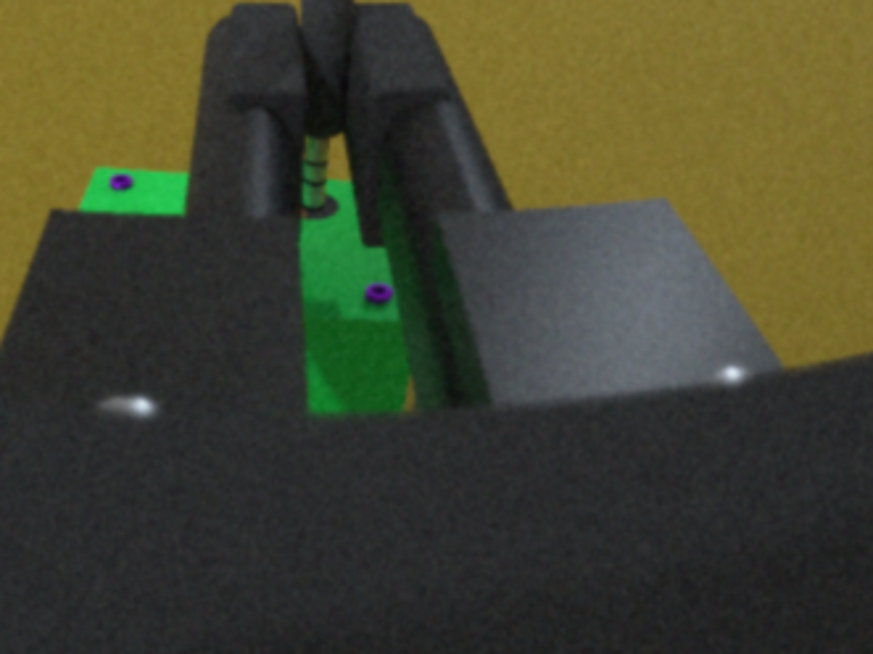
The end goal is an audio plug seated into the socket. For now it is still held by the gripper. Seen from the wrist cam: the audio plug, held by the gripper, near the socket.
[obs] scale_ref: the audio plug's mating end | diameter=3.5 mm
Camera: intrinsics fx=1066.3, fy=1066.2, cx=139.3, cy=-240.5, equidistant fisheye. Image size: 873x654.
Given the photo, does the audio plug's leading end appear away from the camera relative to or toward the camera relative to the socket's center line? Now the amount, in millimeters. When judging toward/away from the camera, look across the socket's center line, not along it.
toward, 9.5 mm

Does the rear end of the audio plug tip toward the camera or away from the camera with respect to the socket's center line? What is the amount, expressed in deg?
toward, 1°
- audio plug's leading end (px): (313, 203)
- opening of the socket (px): (312, 205)
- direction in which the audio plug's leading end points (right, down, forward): [0.00, 0.98, 0.17]
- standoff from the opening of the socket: 6.6 mm
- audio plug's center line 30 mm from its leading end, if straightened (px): (321, 29)
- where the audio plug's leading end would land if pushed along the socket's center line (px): (311, 237)
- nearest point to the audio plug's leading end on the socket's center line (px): (314, 172)
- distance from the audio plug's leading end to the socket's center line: 9.5 mm
